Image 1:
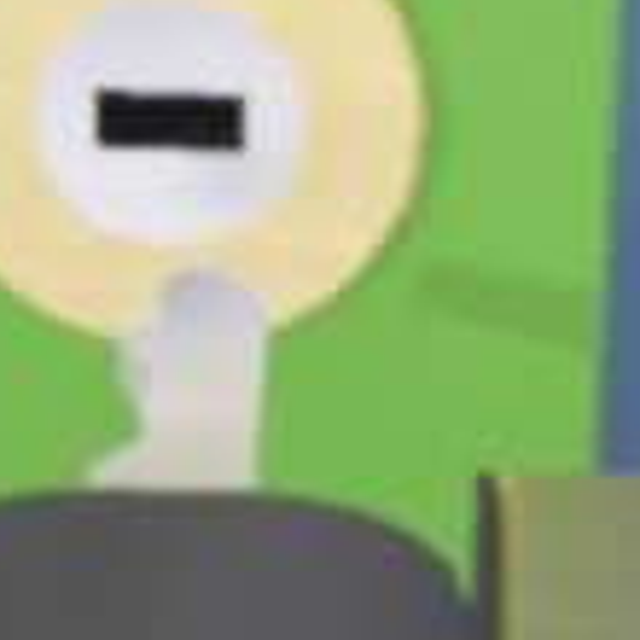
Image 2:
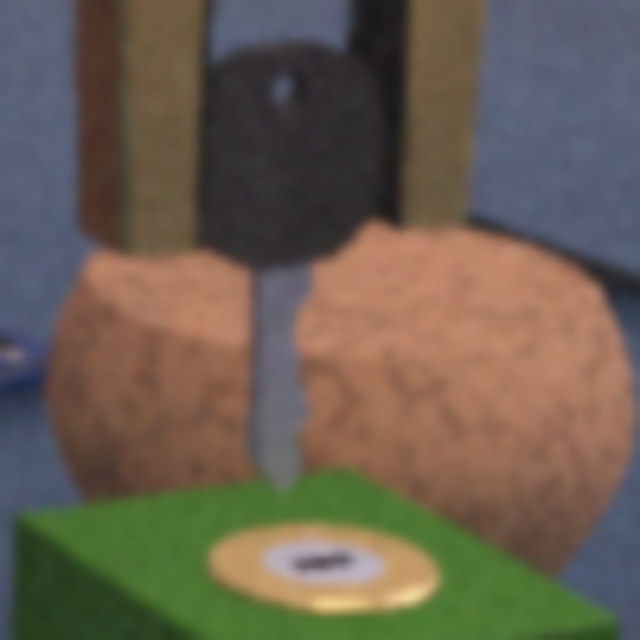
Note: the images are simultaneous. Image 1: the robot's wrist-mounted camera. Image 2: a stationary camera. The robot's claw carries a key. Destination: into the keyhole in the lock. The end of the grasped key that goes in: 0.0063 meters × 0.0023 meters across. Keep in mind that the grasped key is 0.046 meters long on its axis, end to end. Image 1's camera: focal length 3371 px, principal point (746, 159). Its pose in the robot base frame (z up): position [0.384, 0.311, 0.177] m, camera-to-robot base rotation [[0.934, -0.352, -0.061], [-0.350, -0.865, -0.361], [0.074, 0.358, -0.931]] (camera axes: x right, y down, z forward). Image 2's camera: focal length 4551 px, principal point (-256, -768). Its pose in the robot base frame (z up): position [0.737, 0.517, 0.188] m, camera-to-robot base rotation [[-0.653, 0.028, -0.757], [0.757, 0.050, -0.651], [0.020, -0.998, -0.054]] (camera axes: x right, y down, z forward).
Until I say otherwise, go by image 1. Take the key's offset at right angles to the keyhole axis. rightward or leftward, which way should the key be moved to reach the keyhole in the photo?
leftward

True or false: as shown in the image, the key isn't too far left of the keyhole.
True

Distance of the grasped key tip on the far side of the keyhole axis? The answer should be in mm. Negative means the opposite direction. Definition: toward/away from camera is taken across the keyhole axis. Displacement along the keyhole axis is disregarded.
5

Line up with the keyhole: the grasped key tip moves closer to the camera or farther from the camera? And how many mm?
5 mm closer

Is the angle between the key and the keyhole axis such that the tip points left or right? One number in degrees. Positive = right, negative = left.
-1

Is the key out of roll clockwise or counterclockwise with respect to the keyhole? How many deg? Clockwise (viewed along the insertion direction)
0 deg

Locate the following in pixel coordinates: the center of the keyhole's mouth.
(170, 121)

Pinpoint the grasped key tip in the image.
(199, 291)

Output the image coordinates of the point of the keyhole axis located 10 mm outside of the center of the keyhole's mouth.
(151, 200)

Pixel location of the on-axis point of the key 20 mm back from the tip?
(172, 489)

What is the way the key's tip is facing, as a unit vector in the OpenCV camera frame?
[-0.10, -0.36, 0.93]

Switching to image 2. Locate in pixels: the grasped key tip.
(279, 484)

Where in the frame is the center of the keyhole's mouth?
(323, 563)

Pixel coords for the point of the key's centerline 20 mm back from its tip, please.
(281, 294)

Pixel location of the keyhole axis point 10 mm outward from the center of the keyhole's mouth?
(326, 466)

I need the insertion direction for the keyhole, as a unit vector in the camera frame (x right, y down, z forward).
[-0.02, 1.00, 0.05]

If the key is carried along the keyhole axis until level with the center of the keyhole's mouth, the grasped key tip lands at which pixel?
(278, 547)

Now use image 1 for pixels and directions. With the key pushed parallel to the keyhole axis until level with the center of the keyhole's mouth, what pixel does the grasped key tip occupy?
(209, 236)

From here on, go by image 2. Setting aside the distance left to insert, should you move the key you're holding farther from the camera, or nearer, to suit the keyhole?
Nearer

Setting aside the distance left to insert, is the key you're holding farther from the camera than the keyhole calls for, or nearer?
Farther

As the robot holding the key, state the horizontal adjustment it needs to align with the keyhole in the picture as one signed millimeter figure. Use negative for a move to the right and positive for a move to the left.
-5 mm

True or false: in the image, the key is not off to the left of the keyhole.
False
